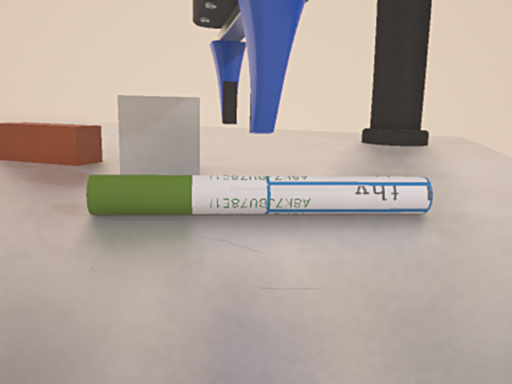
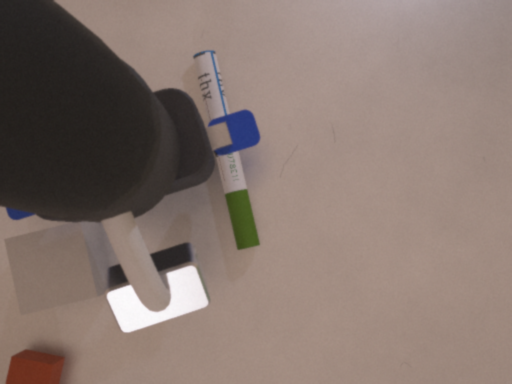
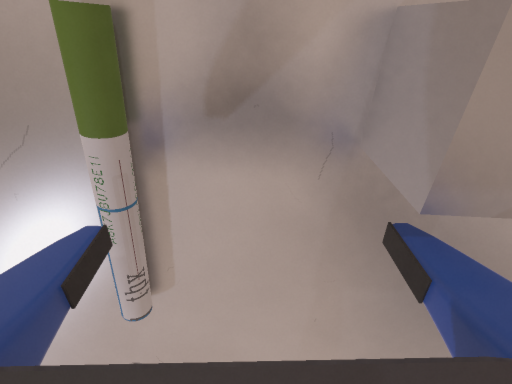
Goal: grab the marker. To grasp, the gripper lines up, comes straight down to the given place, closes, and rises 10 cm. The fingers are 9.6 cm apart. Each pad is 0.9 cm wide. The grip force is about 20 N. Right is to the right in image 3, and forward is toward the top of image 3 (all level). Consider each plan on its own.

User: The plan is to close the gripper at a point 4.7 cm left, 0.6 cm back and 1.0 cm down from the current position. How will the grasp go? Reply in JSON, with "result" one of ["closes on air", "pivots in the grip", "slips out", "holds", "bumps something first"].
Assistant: {"result": "closes on air"}

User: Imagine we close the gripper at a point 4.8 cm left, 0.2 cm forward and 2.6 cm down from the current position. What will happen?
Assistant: It's held firmly, and lifts cleanly.

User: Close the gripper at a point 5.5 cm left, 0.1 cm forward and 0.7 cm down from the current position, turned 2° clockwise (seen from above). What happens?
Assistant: The fingers miss it, and close on air.
